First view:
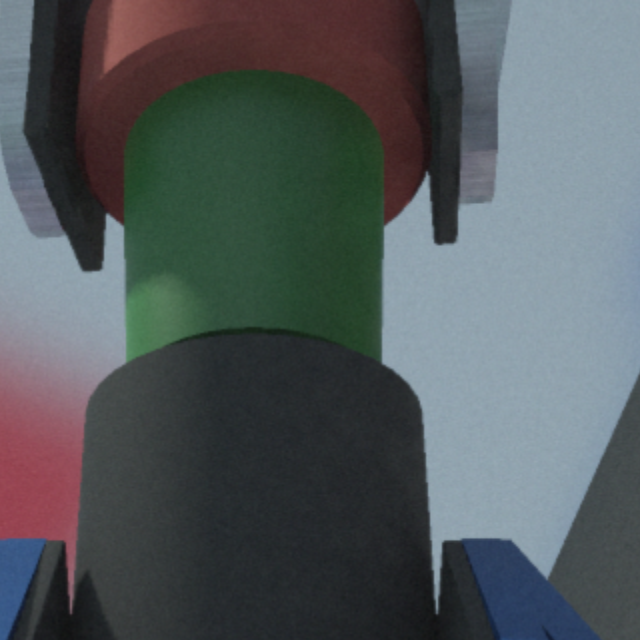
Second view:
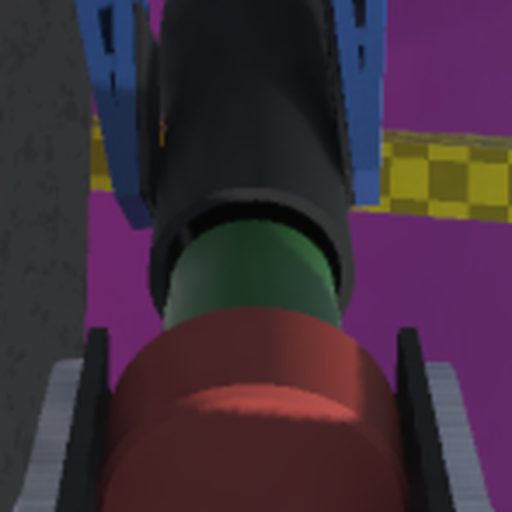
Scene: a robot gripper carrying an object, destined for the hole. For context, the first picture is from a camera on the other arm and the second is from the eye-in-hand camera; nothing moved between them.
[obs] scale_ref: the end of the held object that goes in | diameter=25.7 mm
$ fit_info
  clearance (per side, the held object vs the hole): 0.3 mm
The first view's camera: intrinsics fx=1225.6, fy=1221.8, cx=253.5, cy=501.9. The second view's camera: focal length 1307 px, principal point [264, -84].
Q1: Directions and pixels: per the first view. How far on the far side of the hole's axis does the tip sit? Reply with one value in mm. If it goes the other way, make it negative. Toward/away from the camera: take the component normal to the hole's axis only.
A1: 0
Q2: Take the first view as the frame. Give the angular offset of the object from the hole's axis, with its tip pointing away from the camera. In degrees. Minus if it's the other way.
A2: 0.0
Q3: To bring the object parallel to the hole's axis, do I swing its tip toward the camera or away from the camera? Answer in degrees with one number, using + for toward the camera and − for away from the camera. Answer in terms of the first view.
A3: 0.0
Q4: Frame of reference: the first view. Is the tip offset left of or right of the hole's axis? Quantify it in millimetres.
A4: 0 mm
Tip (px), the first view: [253, 398]
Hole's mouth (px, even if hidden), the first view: [253, 426]
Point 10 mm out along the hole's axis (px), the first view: [253, 333]
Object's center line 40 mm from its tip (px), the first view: [253, 70]
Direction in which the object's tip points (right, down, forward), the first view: [0.00, 0.90, -0.43]
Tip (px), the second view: [251, 289]
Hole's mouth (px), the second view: [251, 277]
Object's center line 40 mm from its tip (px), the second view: [253, 502]
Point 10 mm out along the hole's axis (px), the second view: [252, 320]
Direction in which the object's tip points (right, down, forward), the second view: [-0.01, -0.34, 0.94]
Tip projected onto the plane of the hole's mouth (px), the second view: [251, 277]
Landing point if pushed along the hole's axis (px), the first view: [253, 426]
